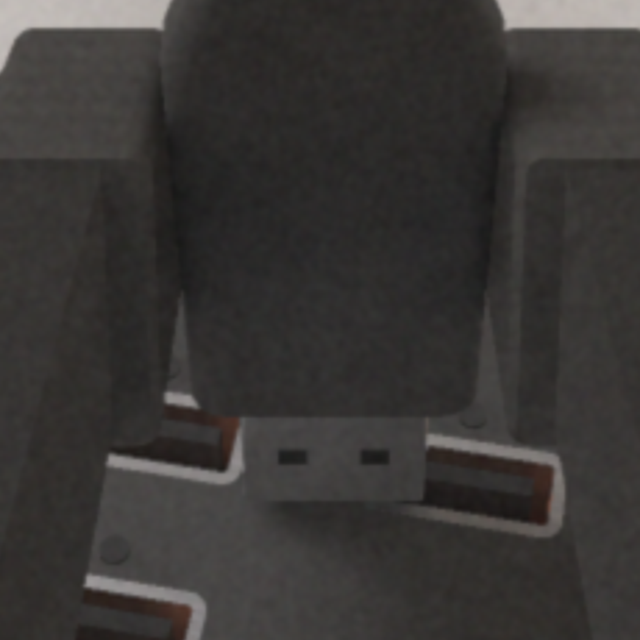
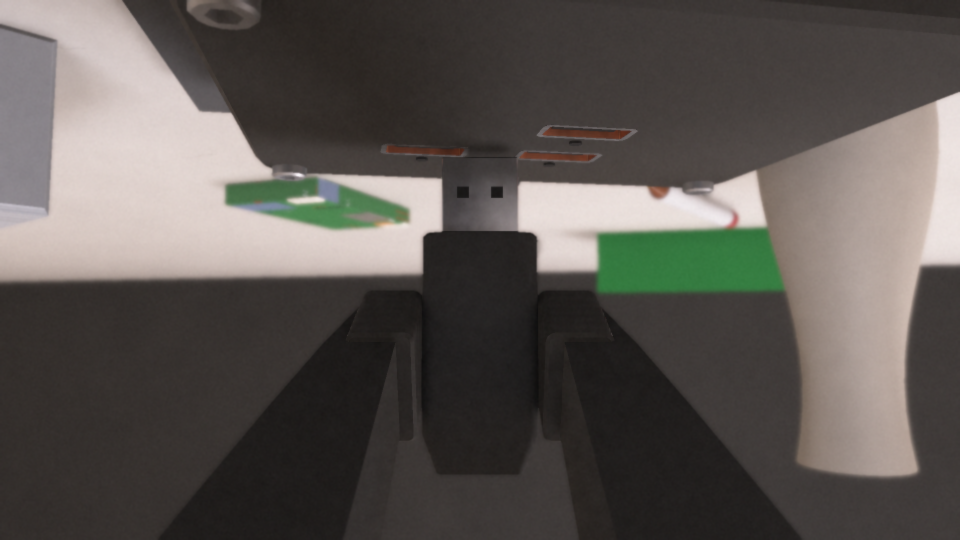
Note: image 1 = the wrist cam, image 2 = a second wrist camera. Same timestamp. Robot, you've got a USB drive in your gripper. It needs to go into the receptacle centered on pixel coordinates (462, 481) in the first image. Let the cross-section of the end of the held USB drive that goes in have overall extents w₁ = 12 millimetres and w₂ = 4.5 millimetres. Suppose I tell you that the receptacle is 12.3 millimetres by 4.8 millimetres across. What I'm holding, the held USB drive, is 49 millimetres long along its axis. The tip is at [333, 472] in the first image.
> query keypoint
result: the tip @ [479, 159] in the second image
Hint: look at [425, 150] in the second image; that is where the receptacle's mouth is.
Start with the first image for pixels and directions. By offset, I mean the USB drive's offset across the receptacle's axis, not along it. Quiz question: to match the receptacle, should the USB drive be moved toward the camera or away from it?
Away from it
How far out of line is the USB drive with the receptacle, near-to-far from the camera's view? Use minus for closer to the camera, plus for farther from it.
-0.8 mm
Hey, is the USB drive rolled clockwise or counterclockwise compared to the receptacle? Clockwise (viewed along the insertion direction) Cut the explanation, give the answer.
Counterclockwise
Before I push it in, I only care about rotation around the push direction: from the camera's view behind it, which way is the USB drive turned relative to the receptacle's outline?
Counterclockwise
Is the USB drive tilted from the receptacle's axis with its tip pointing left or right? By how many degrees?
0°
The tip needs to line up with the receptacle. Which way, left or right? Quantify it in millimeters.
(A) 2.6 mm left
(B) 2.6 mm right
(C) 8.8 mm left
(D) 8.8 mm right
D
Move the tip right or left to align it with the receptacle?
Right
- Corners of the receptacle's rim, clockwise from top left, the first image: [379, 437], [555, 465], [548, 527], [368, 497]
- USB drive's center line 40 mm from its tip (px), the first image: [333, 76]
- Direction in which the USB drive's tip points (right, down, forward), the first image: [0.00, 0.71, 0.71]
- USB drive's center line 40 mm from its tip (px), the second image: [479, 413]
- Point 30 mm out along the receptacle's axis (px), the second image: [423, 338]
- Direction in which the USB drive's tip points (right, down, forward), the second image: [0.00, -1.00, 0.08]
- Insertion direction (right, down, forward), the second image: [0.00, -1.00, 0.08]
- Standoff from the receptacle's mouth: 1.6 mm
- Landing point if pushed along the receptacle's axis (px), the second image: [479, 150]
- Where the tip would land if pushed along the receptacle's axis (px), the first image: [333, 485]
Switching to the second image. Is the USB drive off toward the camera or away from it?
toward
